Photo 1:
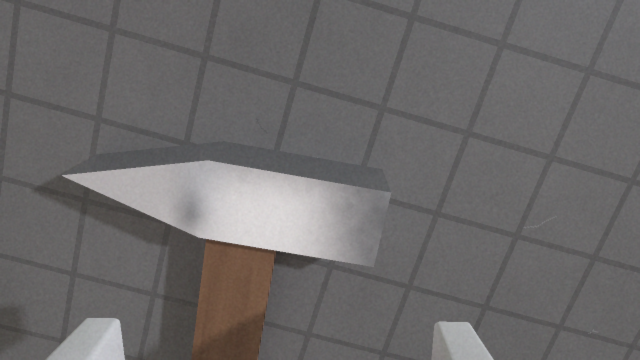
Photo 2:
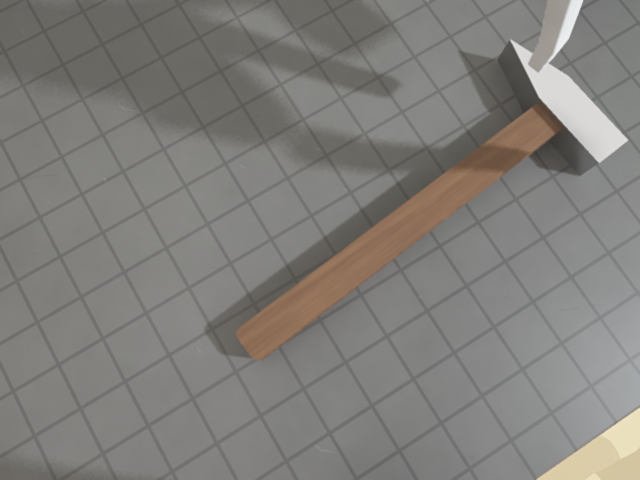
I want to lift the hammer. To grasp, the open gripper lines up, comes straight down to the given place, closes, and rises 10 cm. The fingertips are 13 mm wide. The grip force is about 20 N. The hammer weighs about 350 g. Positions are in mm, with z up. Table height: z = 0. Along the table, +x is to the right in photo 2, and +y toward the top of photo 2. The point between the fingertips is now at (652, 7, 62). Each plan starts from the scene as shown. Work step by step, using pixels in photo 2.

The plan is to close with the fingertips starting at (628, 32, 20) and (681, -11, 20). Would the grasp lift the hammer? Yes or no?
Open fingertips: (519, 100) and (615, 167)
Their height above the table: 20 mm
Way in: clear.
The fingers overlap it by 4 mm from their tips.
They meet a corner or a slope.
That's too steep for friction to hold.
Answer: No

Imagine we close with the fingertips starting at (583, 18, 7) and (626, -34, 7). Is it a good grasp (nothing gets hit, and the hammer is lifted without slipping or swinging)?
Open fingertips: (440, 129) and (516, 212)
Their height above the table: 7 mm
Way in: clear.
The fingers overlap it by 11 mm from their tips.
Width at the pads: 20 mm
Once gripped, the pads press on it head-on.
Weight: about 350 g
Center of mass: (540, 129), 45 mm horizontally from the middle of where it's gripped
The pads can hold that.
Answer: Yes.

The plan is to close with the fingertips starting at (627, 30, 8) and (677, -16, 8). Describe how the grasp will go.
Open fingertips: (509, 110) and (598, 182)
Their height above the table: 8 mm
Way in: clear.
The fingers overlap it by 16 mm from their tips.
Width at the pads: 52 mm
Once gripped, the pads press on it about 10° from head-on.
Weight: about 350 g
Center of mass: (540, 129), 14 mm horizontally from the middle of where it's gripped
The pads can hold that.
Answer: It's held firmly, and lifts cleanly.

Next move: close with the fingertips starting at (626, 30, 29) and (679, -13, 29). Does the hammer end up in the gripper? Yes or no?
Open fingertips: (521, 95) and (620, 165)
Their height above the table: 29 mm
Way in: clear.
Between the pads: nothing. They close 5 mm short of it.
Answer: No

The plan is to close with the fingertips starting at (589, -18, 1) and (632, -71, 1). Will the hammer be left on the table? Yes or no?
Open fingertips: (450, 189) and (526, 275)
Their height above the table: 1 mm
Way in: a finger hits the hammer at (465, 173).
Answer: Yes
